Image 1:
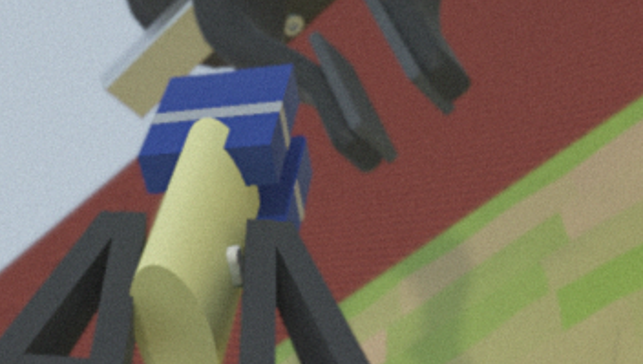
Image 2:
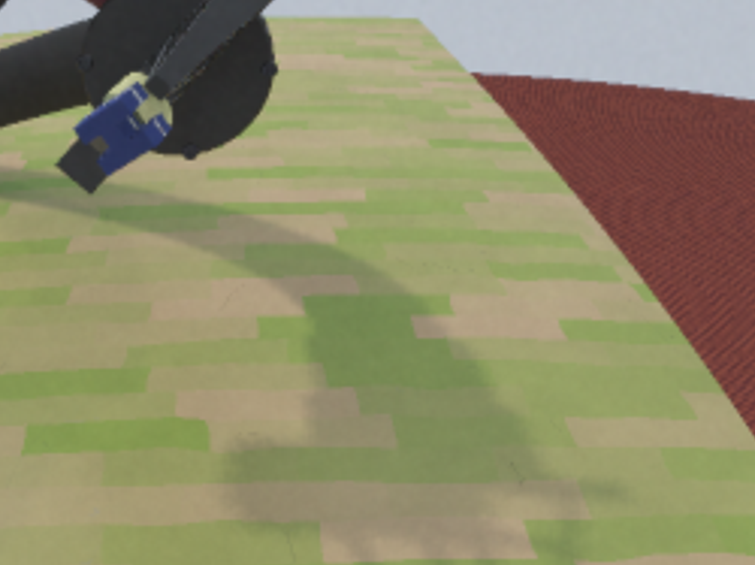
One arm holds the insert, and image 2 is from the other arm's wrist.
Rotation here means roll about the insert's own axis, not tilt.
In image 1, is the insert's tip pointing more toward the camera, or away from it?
Away
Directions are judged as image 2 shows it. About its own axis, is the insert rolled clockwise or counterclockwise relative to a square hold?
Clockwise
